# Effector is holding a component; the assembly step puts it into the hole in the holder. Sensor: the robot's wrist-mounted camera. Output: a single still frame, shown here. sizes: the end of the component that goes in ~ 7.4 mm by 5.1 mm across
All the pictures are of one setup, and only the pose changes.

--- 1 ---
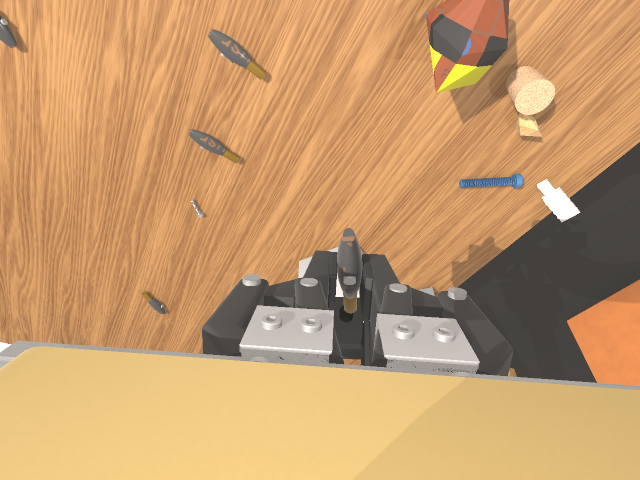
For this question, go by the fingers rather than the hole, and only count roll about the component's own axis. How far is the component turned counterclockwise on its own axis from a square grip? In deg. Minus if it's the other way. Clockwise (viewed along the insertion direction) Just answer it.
2
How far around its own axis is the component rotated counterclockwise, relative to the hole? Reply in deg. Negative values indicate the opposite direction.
0
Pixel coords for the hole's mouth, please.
(346, 313)
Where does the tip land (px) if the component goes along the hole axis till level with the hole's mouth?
(349, 310)

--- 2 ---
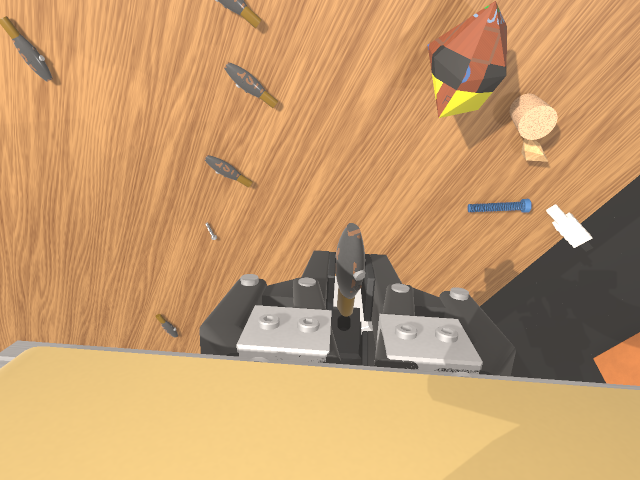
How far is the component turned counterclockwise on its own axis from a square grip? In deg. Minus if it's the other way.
29
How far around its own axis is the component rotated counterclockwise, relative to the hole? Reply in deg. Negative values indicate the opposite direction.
29
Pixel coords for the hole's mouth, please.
(343, 322)
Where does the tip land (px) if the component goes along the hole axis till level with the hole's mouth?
(344, 322)

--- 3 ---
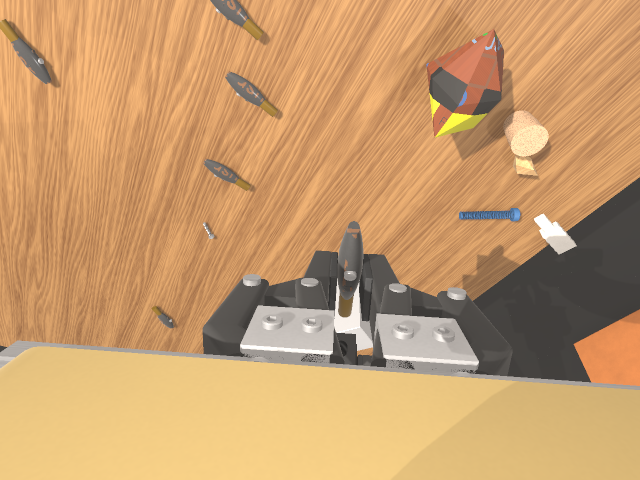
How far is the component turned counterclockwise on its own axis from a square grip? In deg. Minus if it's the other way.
0
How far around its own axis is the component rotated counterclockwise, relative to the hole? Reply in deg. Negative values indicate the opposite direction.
0
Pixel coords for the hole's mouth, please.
(341, 348)
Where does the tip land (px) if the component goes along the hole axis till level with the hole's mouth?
(340, 344)

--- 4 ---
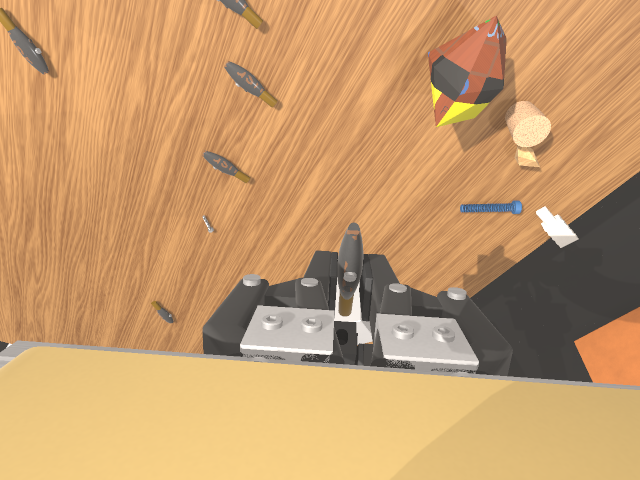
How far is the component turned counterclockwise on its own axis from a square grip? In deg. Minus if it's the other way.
0
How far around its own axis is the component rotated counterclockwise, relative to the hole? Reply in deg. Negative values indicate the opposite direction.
0
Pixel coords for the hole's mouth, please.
(341, 336)
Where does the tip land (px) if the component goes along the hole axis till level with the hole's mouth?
(341, 336)

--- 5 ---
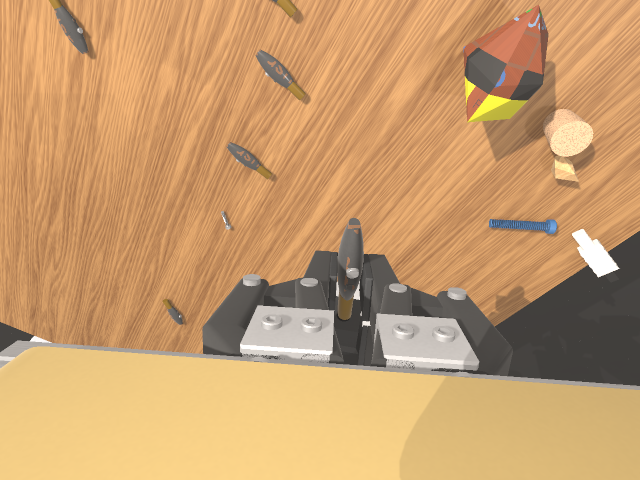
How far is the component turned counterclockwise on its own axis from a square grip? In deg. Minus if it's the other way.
6
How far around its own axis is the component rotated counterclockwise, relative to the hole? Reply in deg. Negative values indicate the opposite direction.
12
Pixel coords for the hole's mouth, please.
(344, 313)
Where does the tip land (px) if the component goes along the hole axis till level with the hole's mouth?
(344, 313)

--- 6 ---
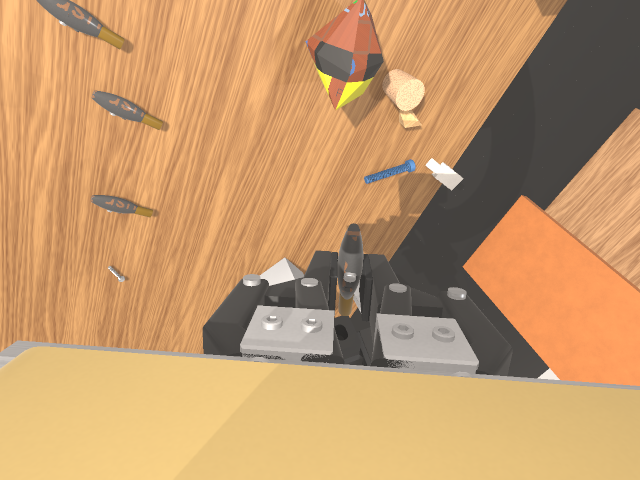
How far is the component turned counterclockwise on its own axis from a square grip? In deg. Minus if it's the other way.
0
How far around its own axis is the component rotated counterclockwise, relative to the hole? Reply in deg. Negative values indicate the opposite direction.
-24
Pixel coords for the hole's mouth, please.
(340, 332)
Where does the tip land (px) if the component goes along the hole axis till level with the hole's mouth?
(341, 334)

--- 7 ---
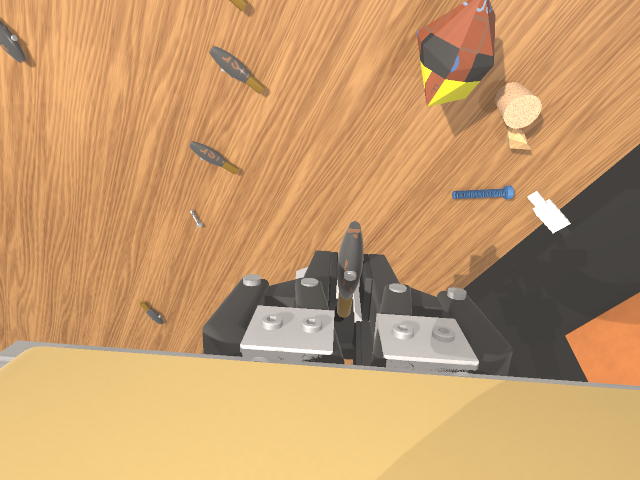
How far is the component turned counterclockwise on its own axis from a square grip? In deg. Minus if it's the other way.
0
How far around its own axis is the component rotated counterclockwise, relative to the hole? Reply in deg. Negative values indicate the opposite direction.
-2
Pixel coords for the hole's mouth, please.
(338, 313)
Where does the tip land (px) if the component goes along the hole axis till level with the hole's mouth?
(342, 322)

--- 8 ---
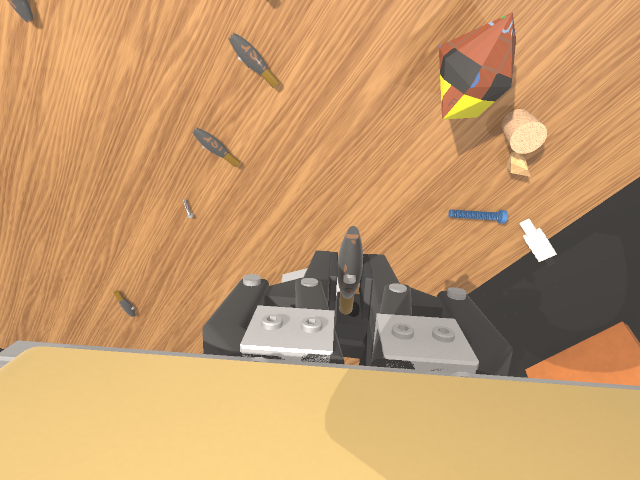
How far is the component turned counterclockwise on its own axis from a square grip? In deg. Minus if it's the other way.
0
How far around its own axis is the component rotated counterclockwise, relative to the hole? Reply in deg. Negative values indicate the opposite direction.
0
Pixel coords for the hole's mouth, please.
(352, 308)
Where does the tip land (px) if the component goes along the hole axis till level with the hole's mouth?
(344, 310)
